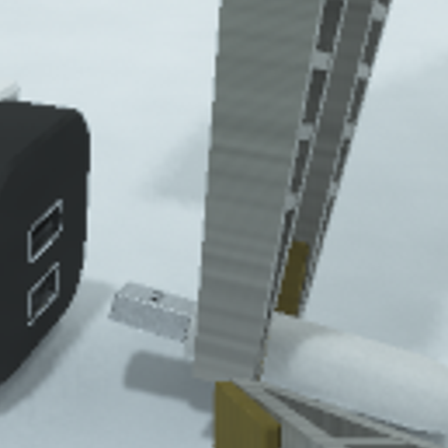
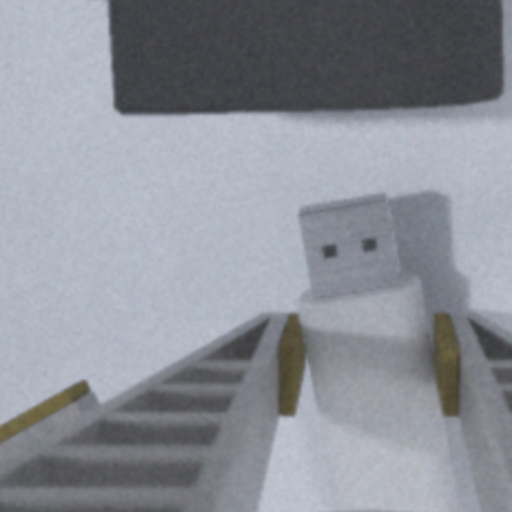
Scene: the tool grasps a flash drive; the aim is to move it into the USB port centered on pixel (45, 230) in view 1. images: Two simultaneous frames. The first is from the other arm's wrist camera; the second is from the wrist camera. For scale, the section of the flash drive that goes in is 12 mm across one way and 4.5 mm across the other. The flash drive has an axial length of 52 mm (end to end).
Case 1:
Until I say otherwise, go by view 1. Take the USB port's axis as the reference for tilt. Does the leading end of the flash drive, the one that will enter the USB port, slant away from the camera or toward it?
toward
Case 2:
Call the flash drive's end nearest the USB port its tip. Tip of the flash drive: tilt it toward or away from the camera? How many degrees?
Away, 9°
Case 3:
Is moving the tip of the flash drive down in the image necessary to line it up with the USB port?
No
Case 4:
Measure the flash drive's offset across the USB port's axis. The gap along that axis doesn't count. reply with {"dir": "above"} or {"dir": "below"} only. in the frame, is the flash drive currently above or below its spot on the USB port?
{"dir": "below"}
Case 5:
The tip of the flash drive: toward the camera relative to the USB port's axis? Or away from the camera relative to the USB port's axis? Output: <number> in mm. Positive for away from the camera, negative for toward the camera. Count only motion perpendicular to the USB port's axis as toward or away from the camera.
3.7
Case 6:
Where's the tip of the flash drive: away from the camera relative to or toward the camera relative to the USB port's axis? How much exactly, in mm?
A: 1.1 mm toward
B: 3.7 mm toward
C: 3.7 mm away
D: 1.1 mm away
C
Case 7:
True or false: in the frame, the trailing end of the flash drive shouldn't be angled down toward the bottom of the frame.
True
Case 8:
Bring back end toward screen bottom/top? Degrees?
Toward screen top, 5°
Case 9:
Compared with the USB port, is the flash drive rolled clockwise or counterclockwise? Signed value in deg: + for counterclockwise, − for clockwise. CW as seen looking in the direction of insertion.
-17
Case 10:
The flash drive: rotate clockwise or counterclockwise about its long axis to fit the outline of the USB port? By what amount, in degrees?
17 degrees counterclockwise
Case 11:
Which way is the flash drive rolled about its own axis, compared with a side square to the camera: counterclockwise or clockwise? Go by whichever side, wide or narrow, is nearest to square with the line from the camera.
Counterclockwise
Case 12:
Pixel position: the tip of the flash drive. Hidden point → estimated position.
(118, 299)
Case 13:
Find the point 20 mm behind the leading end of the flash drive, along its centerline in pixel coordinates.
(243, 337)
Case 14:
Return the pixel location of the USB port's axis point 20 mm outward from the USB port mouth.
(166, 254)
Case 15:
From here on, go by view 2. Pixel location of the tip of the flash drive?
(342, 202)
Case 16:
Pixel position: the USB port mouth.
(318, 107)
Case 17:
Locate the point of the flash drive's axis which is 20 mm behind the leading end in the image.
(367, 342)
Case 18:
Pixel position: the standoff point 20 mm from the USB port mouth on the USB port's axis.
(324, 268)
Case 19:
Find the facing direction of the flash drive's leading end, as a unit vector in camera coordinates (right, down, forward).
[-0.17, -0.96, -0.21]
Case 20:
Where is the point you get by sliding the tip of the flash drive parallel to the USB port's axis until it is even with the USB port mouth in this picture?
(338, 104)
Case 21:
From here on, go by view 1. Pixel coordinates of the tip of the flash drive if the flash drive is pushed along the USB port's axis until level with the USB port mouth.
(42, 283)
